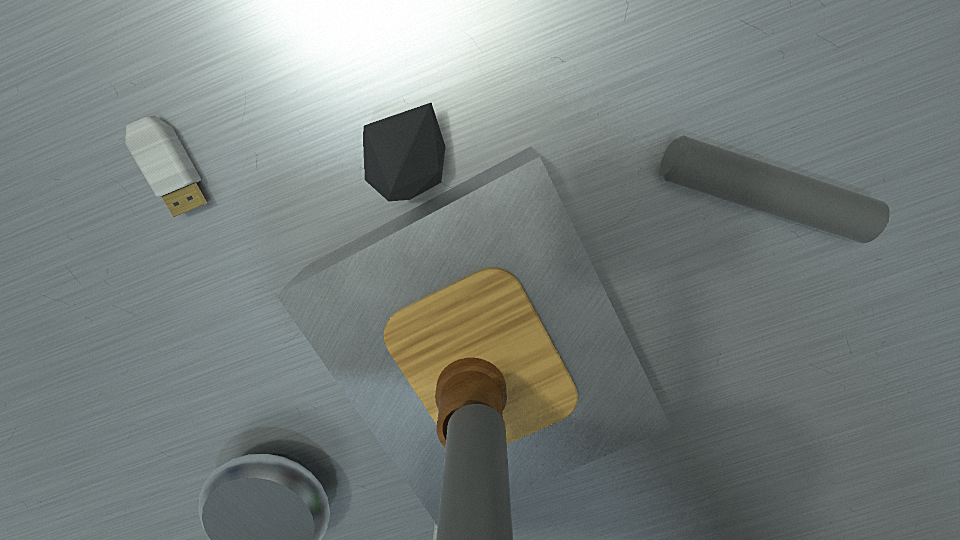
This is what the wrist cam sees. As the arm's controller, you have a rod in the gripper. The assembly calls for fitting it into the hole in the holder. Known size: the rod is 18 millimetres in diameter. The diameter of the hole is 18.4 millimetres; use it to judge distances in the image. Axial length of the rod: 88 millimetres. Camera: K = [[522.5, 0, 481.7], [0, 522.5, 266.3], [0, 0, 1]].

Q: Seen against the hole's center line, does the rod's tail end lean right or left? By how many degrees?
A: 0.1° left

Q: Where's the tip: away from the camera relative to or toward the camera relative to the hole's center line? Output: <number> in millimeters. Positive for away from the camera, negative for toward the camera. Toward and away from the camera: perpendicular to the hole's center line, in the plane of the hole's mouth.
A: -8
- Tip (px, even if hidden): (476, 424)
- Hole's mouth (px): (469, 429)
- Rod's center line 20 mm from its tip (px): (475, 469)
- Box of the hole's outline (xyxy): [442, 405, 497, 452]
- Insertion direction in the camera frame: [0.00, -0.32, 0.95]
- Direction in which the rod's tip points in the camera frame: [0.00, -0.33, 0.94]
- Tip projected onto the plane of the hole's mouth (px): (476, 409)
